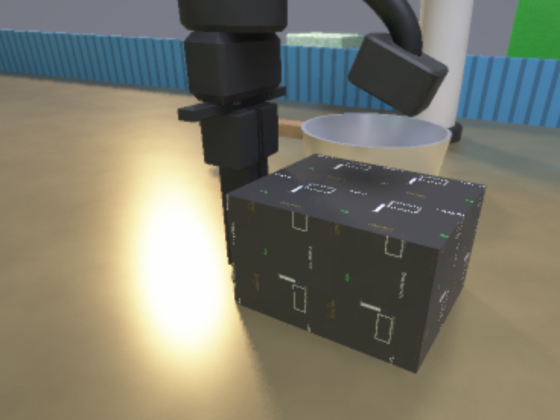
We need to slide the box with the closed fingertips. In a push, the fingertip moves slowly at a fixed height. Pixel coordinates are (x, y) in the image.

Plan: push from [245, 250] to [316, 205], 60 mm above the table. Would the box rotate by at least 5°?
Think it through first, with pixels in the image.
In the image, it goes mostly right.
The center of mass is at [357, 245]. Projected to the push's height, it's at [360, 208].
The push's line passes above the center of mass.
Pushing right, above the center of mass, turns it clockwise.
Answer: Yes.
